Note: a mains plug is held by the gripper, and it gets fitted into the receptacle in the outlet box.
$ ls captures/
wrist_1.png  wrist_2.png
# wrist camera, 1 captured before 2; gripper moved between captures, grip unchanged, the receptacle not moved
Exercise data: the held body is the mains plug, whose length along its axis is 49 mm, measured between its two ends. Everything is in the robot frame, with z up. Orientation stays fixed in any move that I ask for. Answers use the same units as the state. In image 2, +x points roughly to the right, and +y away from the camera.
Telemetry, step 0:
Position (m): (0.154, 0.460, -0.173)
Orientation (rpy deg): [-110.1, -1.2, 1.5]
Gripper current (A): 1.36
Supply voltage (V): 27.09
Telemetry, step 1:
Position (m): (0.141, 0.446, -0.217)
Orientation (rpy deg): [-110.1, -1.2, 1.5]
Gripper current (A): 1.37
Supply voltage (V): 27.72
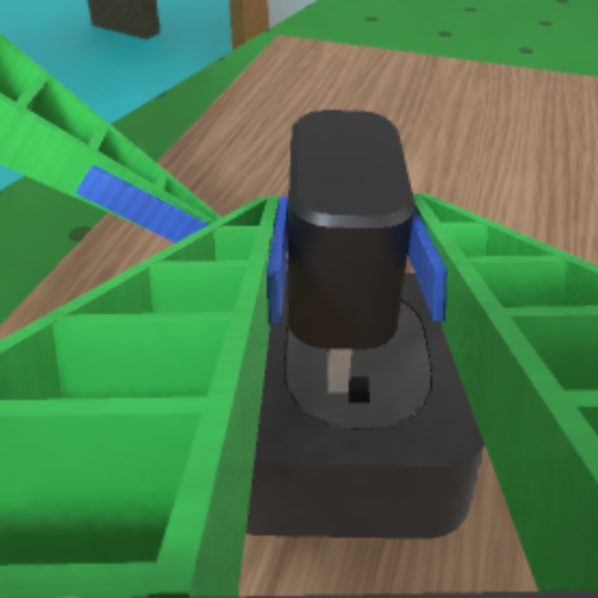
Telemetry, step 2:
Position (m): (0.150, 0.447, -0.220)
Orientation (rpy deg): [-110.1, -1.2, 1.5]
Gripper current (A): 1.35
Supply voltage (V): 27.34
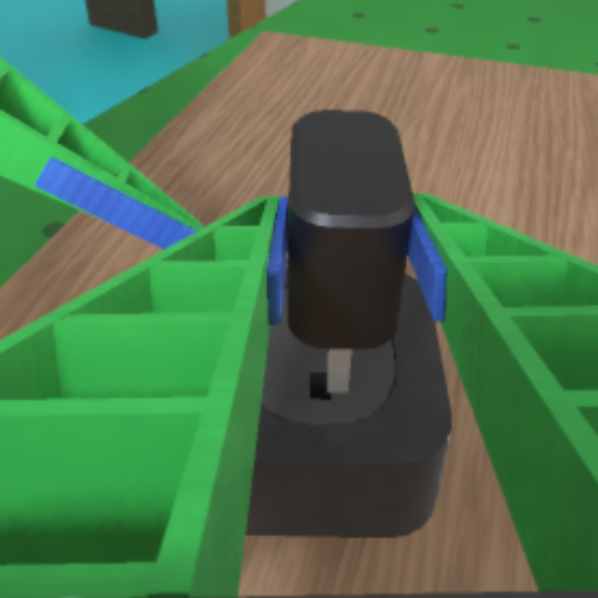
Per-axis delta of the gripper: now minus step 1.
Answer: (0.009, 0.001, -0.003)

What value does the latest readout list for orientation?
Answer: [-110.1, -1.2, 1.5]

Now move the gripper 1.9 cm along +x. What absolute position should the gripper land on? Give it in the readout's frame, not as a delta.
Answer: (0.169, 0.447, -0.220)

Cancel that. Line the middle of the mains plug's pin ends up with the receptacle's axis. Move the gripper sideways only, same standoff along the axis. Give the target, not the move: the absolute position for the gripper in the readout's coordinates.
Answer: (0.147, 0.448, -0.220)
